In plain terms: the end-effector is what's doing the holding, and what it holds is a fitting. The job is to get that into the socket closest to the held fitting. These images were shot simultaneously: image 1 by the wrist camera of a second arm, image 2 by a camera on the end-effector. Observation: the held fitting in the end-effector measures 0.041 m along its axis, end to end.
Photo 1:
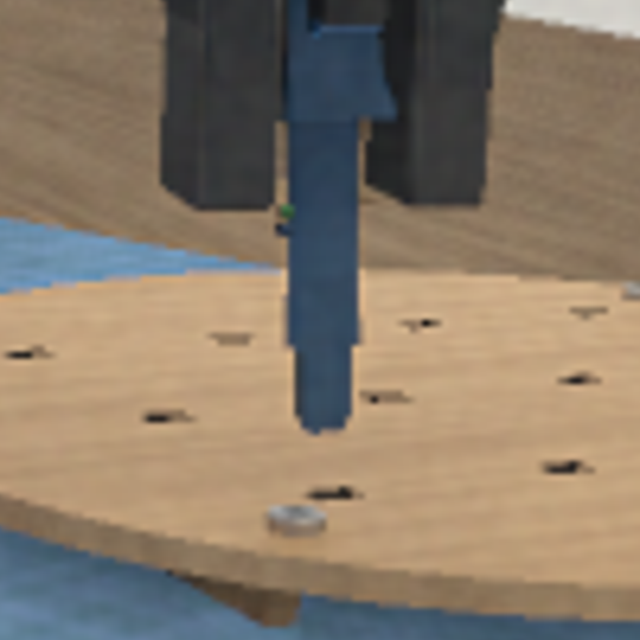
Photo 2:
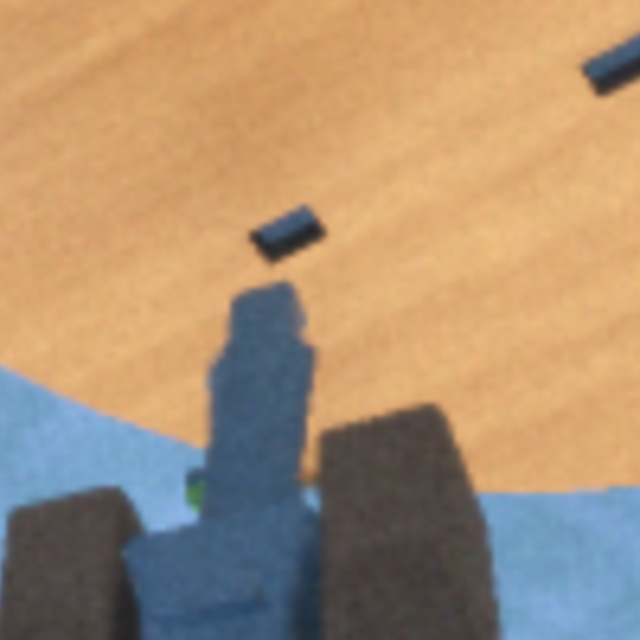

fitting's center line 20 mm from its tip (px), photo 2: (251, 497)
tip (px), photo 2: (269, 294)
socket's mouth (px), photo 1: (333, 494)
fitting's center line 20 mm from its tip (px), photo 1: (322, 198)

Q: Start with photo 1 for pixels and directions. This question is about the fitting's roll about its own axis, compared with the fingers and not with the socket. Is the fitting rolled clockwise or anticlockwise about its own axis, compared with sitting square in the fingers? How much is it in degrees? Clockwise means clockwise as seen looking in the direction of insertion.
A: Can't tell exactly from this view: somewhere between 23° clockwise and 5° anticlockwise. A closer look or another angle would help.

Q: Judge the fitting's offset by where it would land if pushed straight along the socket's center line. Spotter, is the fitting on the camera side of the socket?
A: Yes

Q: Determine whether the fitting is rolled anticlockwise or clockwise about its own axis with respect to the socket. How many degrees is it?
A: Can't tell exactly from this view: probably between 24° clockwise and 4° anticlockwise. A closer look or another angle would help.
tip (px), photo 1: (322, 431)
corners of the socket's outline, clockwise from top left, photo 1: (299, 492), (347, 487), (366, 495), (318, 501)

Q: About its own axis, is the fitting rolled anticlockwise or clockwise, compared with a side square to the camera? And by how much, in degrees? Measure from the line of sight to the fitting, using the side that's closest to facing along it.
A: Hard to tell from this view: probably between 4° clockwise and 55° anticlockwise. A closer look or another angle would help.
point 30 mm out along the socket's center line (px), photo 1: (351, 148)

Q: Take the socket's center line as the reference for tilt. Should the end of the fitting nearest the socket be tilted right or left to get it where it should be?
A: left

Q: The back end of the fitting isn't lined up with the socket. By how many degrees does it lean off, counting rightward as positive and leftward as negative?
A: -3°
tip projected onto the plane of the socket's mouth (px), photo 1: (319, 495)
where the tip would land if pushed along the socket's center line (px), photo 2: (269, 244)
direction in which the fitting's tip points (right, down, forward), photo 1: [0.00, 0.99, 0.13]

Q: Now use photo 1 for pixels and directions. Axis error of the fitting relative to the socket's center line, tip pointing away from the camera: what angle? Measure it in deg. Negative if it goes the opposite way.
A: -1
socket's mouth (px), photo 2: (287, 235)
